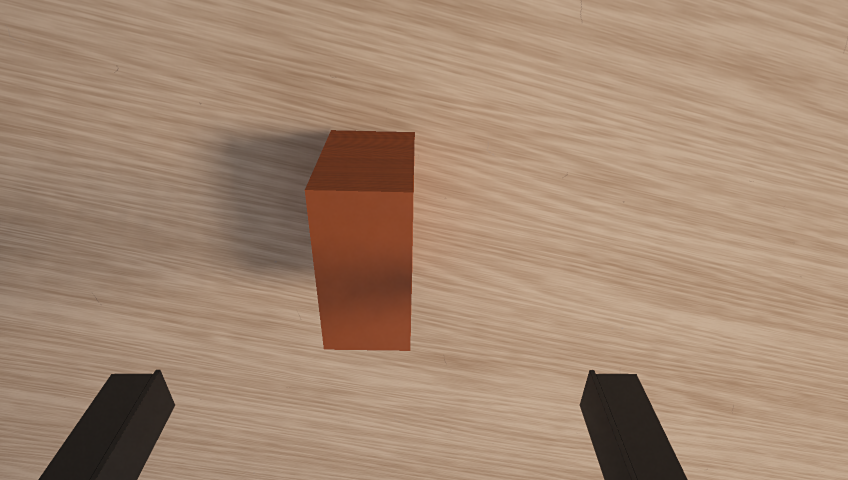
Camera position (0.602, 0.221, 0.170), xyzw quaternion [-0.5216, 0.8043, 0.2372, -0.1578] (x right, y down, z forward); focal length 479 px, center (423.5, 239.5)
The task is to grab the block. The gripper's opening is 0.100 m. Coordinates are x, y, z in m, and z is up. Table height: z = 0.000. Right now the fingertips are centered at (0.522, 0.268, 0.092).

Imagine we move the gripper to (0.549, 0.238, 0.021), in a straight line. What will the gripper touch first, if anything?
Nothing

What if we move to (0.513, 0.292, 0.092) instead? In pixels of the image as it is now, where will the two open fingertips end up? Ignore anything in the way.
(118, 431) and (503, 431)

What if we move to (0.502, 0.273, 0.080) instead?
(221, 401) and (573, 401)
